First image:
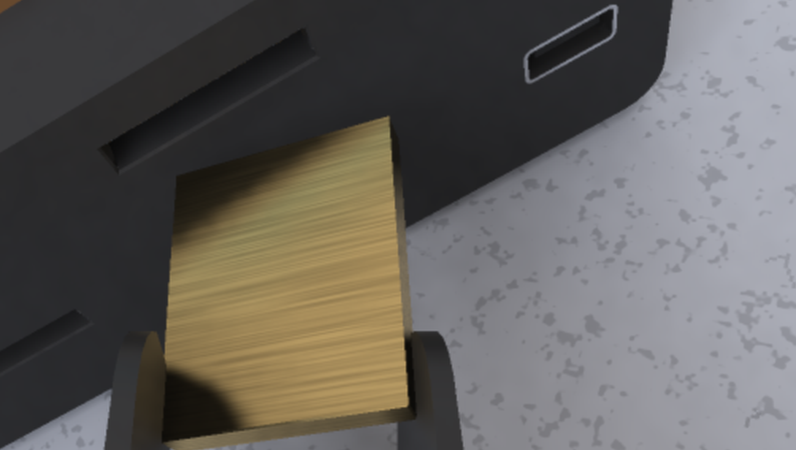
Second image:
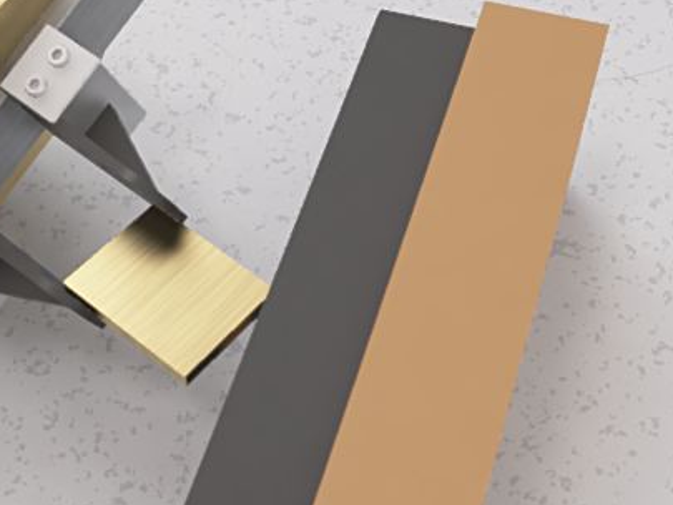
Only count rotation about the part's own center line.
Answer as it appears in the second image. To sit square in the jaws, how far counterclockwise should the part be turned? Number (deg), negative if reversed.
23
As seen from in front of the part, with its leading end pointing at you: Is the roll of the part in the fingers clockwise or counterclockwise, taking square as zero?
clockwise
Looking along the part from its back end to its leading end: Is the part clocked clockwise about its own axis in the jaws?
no
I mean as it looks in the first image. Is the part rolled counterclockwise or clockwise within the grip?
counterclockwise
